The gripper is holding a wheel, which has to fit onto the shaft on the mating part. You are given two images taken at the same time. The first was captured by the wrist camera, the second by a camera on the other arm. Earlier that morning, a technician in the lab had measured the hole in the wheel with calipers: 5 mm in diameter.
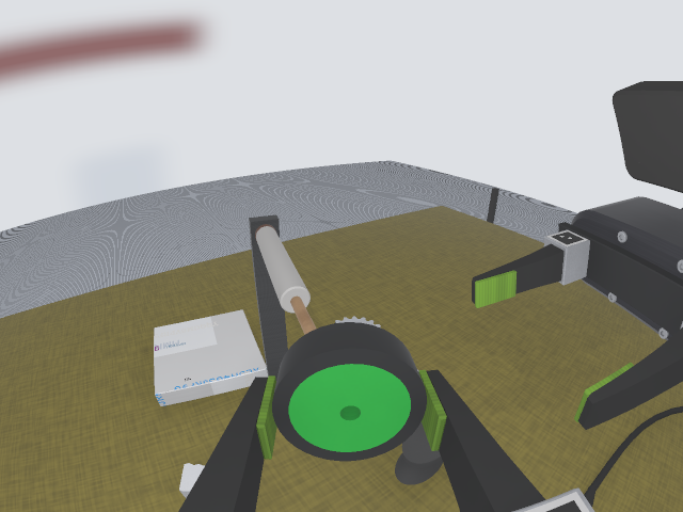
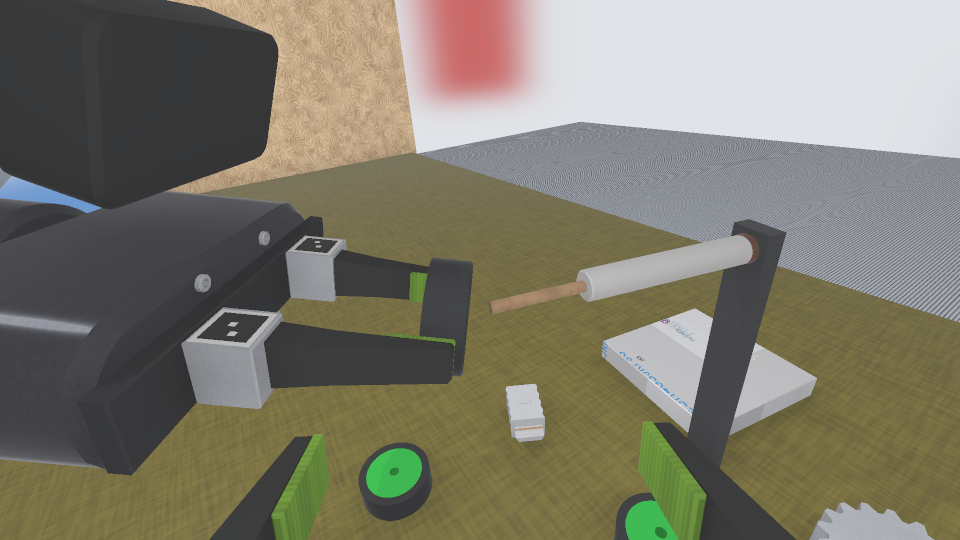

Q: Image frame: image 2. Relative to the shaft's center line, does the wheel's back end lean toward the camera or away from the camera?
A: away

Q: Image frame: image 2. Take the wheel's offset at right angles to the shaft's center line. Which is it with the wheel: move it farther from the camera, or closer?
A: Move it farther from the camera, 2.5 mm.

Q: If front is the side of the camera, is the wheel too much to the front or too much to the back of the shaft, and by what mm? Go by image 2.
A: Too much to the front, 2.5 mm.

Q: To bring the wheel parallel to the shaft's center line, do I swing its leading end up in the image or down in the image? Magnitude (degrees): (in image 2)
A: up, 19°

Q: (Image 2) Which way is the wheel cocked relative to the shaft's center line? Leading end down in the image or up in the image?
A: down
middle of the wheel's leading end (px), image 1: (347, 381)
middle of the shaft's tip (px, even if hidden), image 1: (326, 363)
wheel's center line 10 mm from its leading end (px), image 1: (349, 404)
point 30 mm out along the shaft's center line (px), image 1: (369, 444)
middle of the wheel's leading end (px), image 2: (468, 318)
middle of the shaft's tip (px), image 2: (490, 308)
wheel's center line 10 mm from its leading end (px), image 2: (437, 315)
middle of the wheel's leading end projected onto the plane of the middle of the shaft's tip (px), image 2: (493, 312)
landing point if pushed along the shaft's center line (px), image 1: (336, 360)

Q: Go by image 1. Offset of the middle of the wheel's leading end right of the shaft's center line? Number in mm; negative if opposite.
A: 2.9

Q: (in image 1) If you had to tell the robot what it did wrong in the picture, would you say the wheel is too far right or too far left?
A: I'd say it's too far right.
